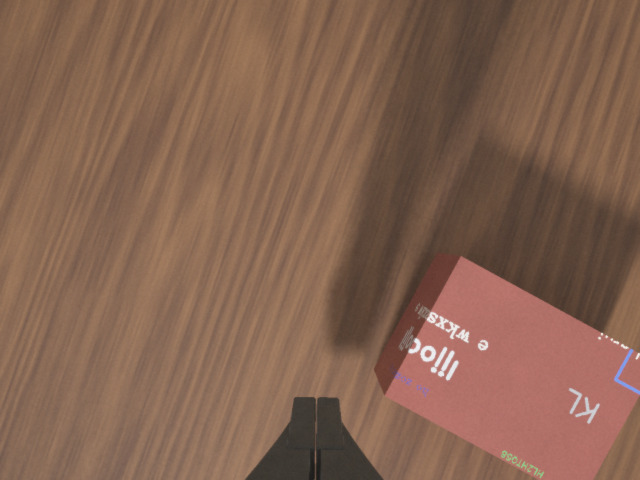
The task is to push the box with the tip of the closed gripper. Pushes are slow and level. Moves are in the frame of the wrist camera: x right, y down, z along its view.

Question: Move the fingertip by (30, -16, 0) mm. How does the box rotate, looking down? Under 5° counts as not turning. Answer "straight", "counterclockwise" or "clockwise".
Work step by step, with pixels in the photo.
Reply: The push goes from (315, 429) to (420, 372).
In the photo, it goes mostly right.
The center of mass is at (502, 366). Projected to the push's height, it's at (509, 371).
The push's line passes above the center of mass.
Pushing right, above the center of mass, turns it clockwise.
Answer: clockwise
